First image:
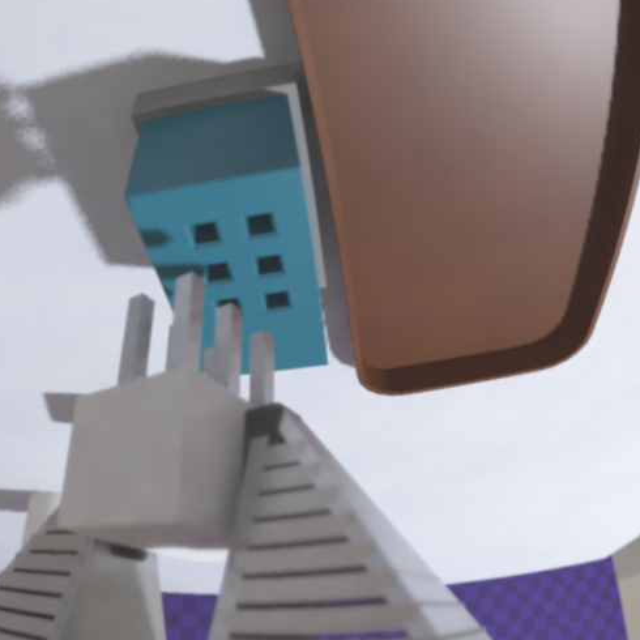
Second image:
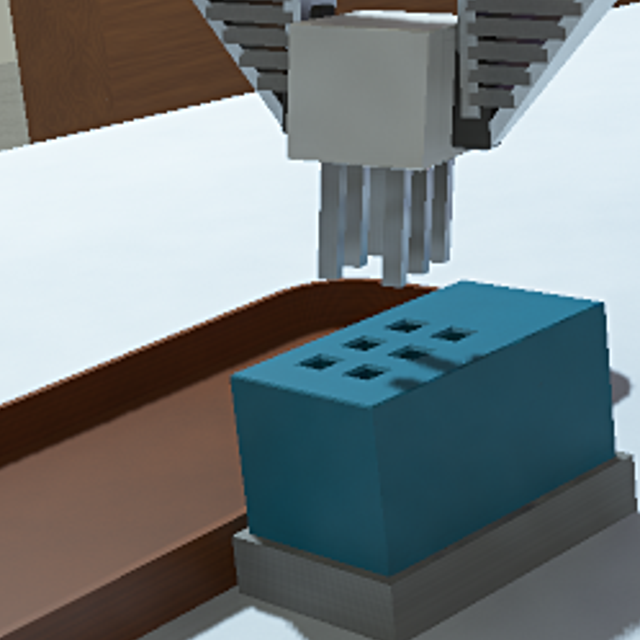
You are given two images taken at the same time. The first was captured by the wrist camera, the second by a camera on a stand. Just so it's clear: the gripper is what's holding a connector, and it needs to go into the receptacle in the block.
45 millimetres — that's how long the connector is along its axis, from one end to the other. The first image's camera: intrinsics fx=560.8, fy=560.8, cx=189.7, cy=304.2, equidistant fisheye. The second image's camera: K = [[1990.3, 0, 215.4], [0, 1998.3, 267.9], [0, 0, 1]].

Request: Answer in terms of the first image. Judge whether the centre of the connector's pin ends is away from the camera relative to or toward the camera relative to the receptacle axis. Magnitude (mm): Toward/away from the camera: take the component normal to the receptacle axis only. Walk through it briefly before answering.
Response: The first image: tip at (204, 318), receptacle at (242, 270)
The second image: tip at (385, 269), receptacle at (387, 347)
Let g be the gap along the axis, d the offset away from the first image's camera, and s the offset to the right in the first image
s ≈ -7.8 mm
In the first image it looks 9.5 mm out along the axis: 0.7 g + 0.71 d + 0.03 s = 9.5
In the second image it looks 1.0 mm across the axis (right is positive): 0.85 d - 0.53 s = 1.0
Solving: g = 17.6 mm, d = -3.7 mm
Final answer: 3.7 mm toward
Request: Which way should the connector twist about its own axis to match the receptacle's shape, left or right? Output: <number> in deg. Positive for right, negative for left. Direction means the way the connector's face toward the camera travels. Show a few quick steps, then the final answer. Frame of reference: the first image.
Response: Across its tip, its midline runs from (174, 329) to (236, 307)
Matched to the receptacle, that would run from (167, 322) to (242, 315)
So it's rolled about 23° left
Final answer: 23
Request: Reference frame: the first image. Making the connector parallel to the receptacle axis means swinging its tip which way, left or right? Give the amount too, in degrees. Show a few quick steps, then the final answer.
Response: Tip at (204, 318)
30 mm back along its center line: (195, 463)
If it were straight, that would be at (197, 453)
The difference has a component of 2.5 px left
At about 5.8 px/mm, that's 2.5 / 5.8 = 0.4 mm
Its tail end leans asin(0.4 / 30) = 1° that way, so its tip points right
Final answer: 1 degree left
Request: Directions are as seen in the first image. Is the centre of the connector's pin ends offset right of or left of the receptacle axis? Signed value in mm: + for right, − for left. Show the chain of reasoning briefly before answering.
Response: Tip at (204, 318), receptacle at (242, 270)
Gap along the axis ≈ 17.7 mm
Pushed straight in, it lands at (207, 258)
Its miss has a component of 34.8 px left
Scale that way ≈ 4.46 px/mm
Offset = 34.8 / 4.46 = 7.8 mm
Final answer: -7.8
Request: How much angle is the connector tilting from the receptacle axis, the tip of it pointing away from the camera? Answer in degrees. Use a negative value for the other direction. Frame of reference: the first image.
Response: -9
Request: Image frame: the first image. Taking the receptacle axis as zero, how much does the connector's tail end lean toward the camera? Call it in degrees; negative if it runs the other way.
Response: -9
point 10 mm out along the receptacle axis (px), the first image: (242, 303)
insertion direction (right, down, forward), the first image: [0.06, -0.74, 0.67]
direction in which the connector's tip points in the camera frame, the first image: [0.07, -0.84, 0.54]
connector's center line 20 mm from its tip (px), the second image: (389, 159)
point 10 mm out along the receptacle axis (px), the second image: (382, 296)
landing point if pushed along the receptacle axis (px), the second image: (394, 361)
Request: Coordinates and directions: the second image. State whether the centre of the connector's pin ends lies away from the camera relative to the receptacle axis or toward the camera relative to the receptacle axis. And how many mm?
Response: 8.6 mm toward
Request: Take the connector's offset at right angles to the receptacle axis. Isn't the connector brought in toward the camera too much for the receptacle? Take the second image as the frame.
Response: Yes
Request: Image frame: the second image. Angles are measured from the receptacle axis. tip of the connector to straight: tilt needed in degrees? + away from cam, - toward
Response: +4°
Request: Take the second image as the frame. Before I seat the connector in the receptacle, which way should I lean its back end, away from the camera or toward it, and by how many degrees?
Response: Toward the camera, by 4 degrees.
